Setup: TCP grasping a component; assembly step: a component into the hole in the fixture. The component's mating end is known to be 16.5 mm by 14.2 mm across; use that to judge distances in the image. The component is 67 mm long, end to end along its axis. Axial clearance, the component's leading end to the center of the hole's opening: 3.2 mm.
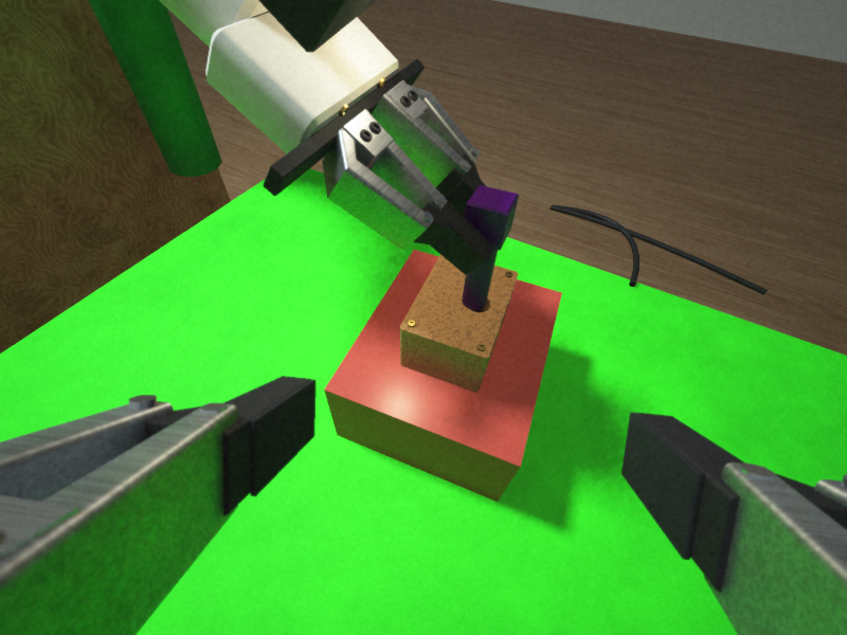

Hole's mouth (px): (478, 303)
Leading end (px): (473, 302)
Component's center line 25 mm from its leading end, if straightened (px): (480, 270)
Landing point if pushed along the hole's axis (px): (472, 306)
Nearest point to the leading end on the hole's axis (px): (478, 299)
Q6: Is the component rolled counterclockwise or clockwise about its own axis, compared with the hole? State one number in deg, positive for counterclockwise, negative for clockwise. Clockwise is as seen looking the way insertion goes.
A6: -1.8
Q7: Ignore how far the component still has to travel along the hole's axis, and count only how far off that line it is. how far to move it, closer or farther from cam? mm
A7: farther, 3.1 mm
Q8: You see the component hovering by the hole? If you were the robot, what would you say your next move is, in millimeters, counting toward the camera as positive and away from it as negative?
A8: -3.1 mm
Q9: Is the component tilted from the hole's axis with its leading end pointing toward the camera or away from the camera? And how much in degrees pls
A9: 3.7° toward
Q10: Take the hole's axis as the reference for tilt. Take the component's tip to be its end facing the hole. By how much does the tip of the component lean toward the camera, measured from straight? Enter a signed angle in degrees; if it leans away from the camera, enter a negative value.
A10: 3.7°
